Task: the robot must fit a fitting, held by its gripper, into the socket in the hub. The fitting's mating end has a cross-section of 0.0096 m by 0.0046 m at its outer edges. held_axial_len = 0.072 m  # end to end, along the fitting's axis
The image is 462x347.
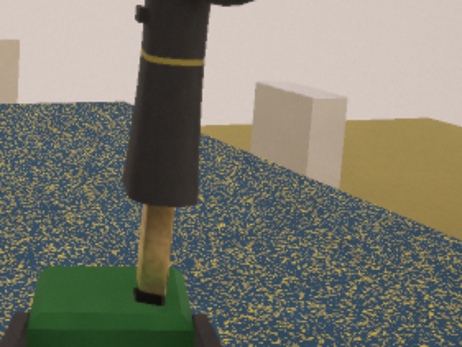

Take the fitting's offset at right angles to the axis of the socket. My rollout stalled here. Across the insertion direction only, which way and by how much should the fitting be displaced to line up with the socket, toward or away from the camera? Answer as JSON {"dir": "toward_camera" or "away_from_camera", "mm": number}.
{"dir": "toward_camera", "mm": 1.9}
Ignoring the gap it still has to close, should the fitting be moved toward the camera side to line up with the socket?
Yes
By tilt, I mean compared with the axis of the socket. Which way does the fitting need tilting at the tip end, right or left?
Right
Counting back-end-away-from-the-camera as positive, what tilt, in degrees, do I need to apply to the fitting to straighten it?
2 degrees
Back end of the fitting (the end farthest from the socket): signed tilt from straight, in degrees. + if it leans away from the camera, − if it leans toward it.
-2°
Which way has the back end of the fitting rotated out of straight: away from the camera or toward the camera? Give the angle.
Toward the camera, 2°
